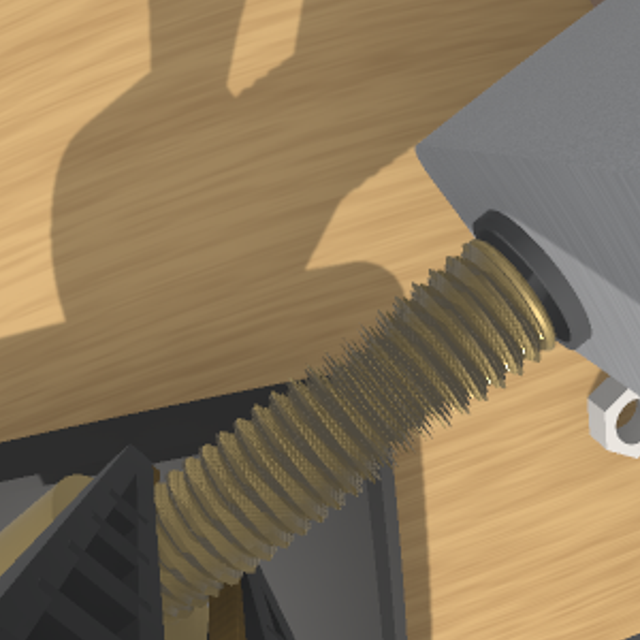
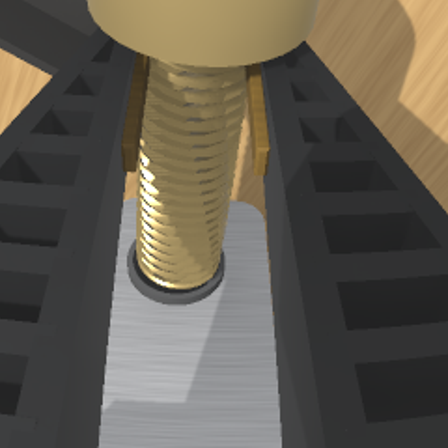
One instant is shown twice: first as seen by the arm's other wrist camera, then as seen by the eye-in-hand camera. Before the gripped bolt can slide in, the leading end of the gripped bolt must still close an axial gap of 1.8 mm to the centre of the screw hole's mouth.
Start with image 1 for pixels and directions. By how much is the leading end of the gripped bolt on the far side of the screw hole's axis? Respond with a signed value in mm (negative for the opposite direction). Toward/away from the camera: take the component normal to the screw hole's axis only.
-1
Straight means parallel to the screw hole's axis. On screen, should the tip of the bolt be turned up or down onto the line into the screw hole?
up
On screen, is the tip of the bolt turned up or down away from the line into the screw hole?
down
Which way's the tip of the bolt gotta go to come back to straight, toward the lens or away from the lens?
Toward
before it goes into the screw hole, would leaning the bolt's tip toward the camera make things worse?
no
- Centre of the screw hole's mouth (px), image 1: (524,285)
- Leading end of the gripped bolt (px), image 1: (515,292)
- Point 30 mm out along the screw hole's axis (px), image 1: (365,414)
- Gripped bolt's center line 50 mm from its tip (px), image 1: (241,498)
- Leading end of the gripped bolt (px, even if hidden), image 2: (178,257)
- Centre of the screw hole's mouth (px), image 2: (176,259)
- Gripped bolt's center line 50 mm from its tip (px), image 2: (193,93)
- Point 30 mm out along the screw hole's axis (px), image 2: (177,171)
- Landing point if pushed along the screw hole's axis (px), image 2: (178,261)
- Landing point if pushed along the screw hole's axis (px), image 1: (524,284)
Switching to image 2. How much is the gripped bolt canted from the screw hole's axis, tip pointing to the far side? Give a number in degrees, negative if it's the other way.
+1.3
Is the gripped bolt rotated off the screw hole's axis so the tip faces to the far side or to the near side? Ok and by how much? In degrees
Far side, 1.3°
